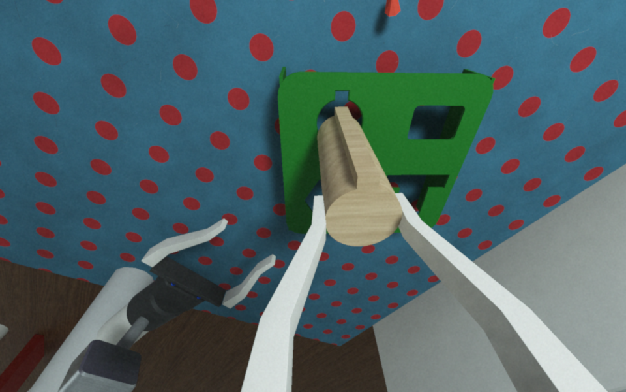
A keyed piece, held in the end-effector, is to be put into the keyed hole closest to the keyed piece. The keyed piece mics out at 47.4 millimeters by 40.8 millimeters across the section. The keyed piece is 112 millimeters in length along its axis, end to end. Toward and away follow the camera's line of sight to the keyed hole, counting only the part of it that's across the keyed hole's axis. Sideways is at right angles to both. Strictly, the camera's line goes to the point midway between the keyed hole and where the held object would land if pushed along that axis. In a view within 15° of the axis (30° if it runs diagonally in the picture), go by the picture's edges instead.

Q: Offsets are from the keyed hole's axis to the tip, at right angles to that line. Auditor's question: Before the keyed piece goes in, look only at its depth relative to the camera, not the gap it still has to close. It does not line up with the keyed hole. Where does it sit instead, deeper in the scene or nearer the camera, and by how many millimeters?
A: Deeper in the scene, 10 mm
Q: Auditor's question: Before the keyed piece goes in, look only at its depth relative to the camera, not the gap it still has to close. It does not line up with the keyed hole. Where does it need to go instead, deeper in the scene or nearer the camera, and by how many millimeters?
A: Nearer the camera, 10 mm
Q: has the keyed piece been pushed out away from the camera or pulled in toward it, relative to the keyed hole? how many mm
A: pushed out away from the camera, 10 mm
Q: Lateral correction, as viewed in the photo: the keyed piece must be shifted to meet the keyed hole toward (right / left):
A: Right
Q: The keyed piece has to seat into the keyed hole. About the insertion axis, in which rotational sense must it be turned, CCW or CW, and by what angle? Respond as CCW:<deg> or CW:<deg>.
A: CW:2
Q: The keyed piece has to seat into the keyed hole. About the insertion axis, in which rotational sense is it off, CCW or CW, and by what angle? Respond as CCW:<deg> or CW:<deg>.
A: CCW:2
